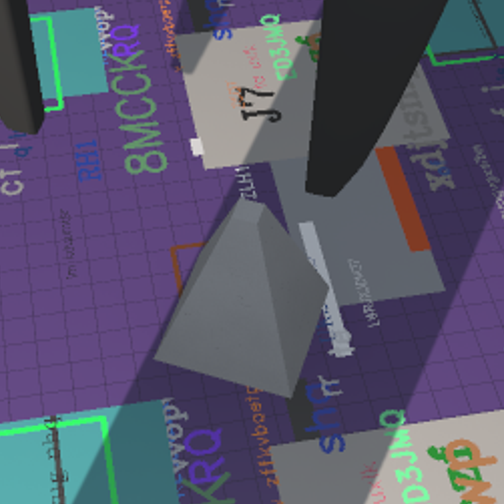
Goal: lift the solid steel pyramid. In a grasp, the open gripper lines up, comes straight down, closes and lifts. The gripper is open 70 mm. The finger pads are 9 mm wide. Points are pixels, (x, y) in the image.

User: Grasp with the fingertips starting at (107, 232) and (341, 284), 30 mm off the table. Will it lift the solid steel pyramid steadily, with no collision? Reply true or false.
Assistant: true
